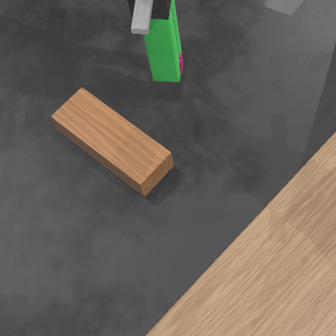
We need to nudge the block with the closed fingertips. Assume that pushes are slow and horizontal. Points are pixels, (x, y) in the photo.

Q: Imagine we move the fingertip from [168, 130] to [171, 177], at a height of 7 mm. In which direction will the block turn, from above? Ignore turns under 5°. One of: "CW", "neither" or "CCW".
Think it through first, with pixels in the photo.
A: In the photo, it goes mostly down.
The center of mass is at [112, 141].
The push's line passes right of the center of mass.
Pushing down, right of the center of mass, turns it clockwise.
Answer: CW
